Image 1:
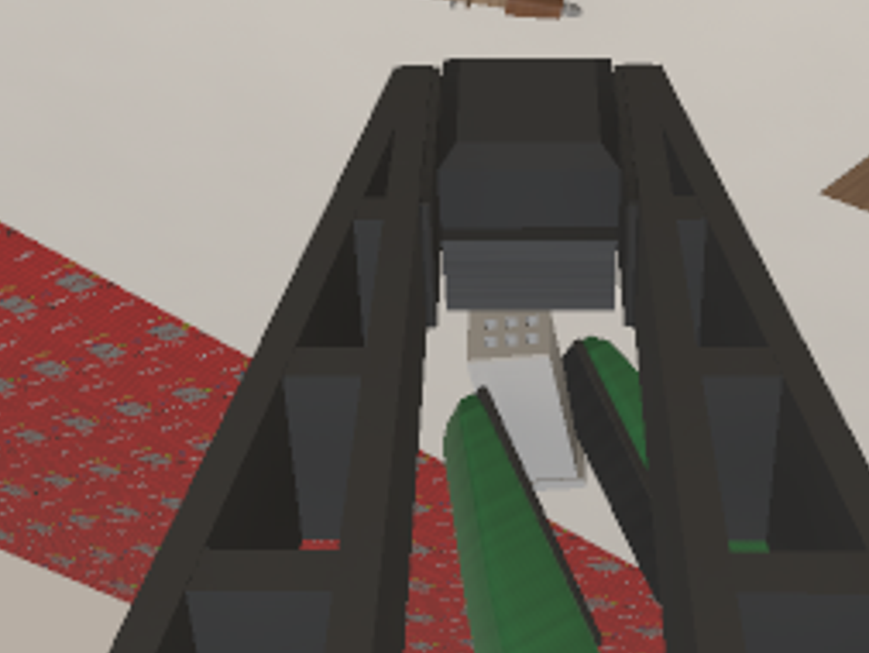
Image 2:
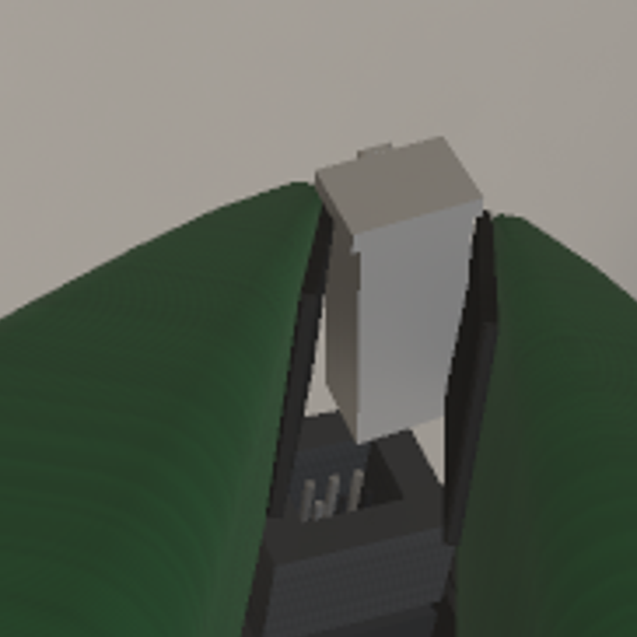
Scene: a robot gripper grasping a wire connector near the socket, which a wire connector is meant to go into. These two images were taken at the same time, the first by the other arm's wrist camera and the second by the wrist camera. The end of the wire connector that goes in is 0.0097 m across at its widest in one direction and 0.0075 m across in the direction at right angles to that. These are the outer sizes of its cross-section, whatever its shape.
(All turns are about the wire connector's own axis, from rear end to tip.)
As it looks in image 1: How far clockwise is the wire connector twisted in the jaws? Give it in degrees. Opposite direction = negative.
29

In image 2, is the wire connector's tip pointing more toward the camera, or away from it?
Away
